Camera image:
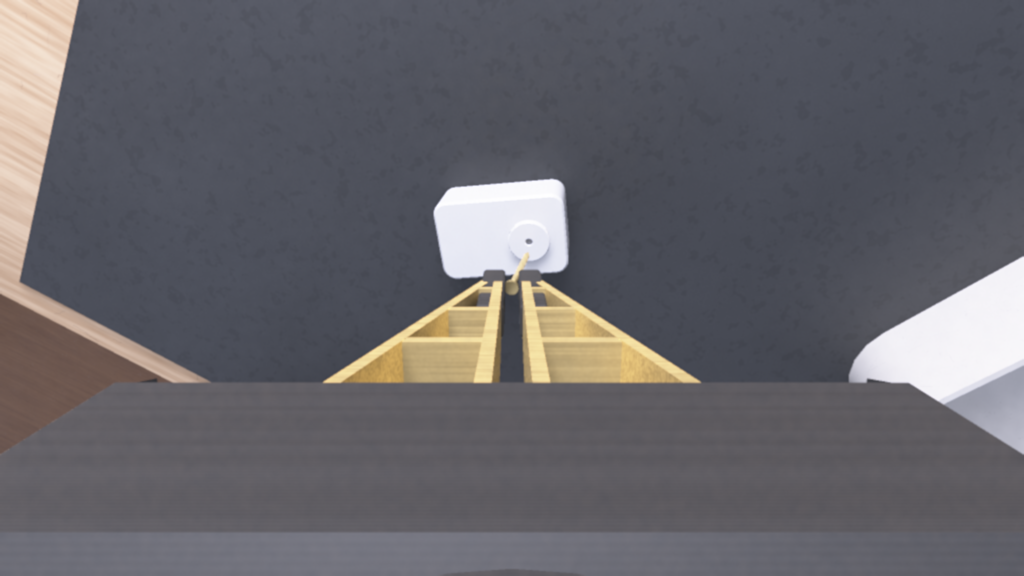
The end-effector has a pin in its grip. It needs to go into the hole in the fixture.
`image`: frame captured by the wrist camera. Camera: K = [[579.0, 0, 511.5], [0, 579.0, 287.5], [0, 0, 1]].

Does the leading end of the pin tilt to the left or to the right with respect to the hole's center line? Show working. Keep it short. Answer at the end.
Leading end at (528, 252)
20 mm back along its center line: (516, 275)
If it were straight, that would be at (523, 275)
The difference has a component of 6.4 px to the left
At about 3.07 px/mm, that's 6.4 / 3.07 = 2.1 mm
Its back end leans asin(2.1 / 20) = 6° that way, so its leading end points to the right
Final answer: right
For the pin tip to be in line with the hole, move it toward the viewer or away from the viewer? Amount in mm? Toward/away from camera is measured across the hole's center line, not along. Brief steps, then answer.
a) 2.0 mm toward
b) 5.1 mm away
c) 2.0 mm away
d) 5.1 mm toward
Leading end at (528, 252), hole at (528, 242)
Gap along the axis ≈ 4.3 mm
Pushed straight in, it lands at (529, 247)
Its miss has a component of 5.2 px away from the viewer
Scale that way ≈ 2.56 px/mm
Offset = 5.2 / 2.56 = 2.0 mm
Final answer: a
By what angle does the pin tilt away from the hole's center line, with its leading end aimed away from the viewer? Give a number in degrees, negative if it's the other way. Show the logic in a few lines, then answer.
If it were straight, the pin would be seen about 23° from end-on
It's seen about 25° from end-on
Its back end leans 25 - 23 = 2° away from the viewer, so its leading end points toward the viewer
Final answer: -2
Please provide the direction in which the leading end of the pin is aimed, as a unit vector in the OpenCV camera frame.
[0.21, -0.44, 0.87]
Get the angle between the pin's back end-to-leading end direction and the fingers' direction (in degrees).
17 degrees
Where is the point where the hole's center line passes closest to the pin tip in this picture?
(527, 246)
